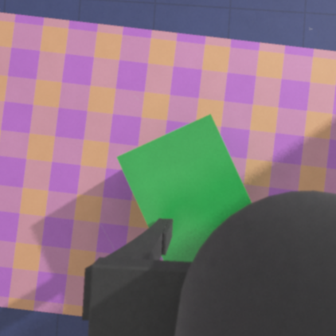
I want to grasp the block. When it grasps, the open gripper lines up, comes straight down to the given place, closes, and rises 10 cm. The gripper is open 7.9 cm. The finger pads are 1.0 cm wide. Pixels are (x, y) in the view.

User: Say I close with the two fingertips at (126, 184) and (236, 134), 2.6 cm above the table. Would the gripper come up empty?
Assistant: No.
